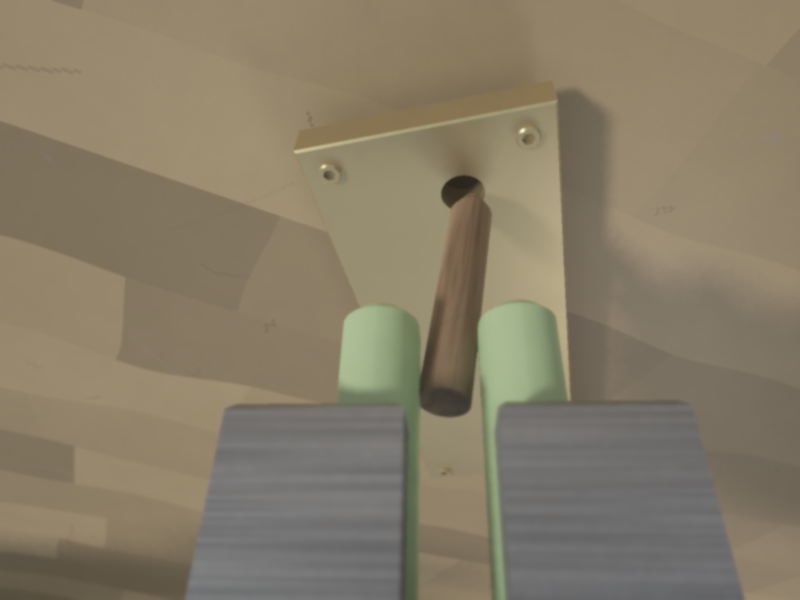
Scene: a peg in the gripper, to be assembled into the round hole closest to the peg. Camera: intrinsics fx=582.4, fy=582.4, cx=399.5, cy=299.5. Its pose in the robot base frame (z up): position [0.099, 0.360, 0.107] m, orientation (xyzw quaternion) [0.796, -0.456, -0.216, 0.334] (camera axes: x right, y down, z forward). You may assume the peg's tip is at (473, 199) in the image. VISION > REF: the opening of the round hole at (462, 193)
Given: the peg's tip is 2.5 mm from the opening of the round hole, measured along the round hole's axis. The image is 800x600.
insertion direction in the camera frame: [0.04, -0.73, 0.68]
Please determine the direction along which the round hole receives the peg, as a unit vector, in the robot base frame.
[0.00, 0.00, -1.00]
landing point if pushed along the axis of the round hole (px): (472, 191)
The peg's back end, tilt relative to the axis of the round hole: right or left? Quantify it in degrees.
left, 8°
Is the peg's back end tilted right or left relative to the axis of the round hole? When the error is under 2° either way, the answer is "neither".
left
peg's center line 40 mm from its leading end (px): (448, 368)
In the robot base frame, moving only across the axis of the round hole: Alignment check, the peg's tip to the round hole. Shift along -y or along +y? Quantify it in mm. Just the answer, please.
+y, 1.3 mm
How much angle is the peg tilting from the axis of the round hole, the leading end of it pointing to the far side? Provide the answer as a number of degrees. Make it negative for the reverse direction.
0
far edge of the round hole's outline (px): (464, 211)
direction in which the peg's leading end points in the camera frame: [0.17, -0.73, 0.66]
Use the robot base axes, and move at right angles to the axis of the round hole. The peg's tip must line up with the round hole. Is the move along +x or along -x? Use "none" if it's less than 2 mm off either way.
none
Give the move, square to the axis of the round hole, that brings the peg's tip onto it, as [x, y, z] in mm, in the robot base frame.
[-1.4, 1.3, 0.0]
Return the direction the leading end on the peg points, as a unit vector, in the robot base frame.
[0.08, -0.11, -0.99]
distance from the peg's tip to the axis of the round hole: 1.9 mm
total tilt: 8°
